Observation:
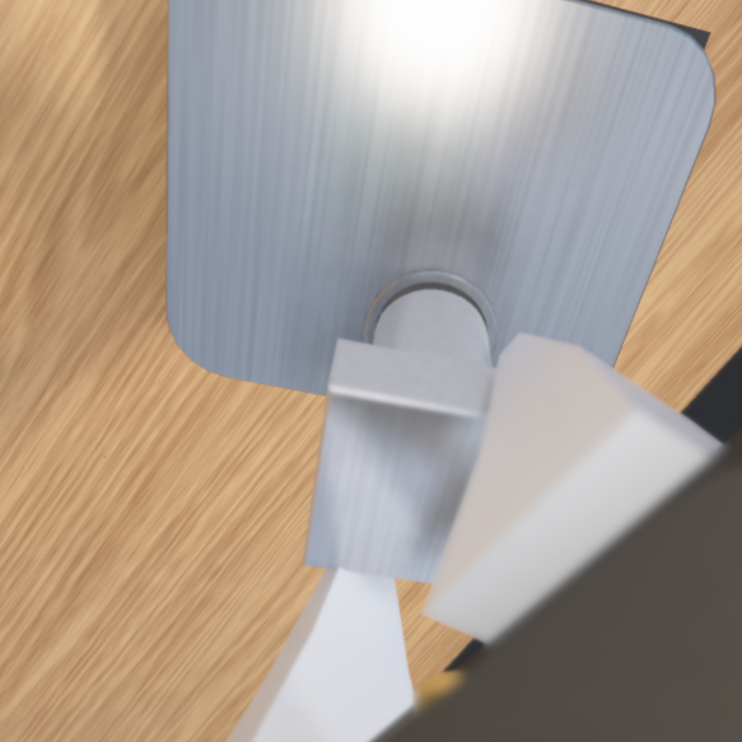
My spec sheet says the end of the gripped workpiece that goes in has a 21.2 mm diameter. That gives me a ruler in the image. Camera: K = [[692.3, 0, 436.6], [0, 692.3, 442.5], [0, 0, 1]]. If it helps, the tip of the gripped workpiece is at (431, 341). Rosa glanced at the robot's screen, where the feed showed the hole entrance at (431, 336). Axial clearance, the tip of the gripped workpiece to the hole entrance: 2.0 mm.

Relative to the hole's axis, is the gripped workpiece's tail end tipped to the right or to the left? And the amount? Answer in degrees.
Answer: Right, 1 deg
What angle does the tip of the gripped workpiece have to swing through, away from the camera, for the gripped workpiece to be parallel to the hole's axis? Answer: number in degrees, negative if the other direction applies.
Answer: +4
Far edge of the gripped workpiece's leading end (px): (429, 389)
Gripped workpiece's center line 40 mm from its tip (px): (430, 481)
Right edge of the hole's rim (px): (487, 338)
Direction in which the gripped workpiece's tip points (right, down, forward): [-0.01, -0.61, 0.79]
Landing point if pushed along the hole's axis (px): (431, 337)
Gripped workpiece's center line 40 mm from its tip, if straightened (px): (428, 463)
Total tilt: 5 deg
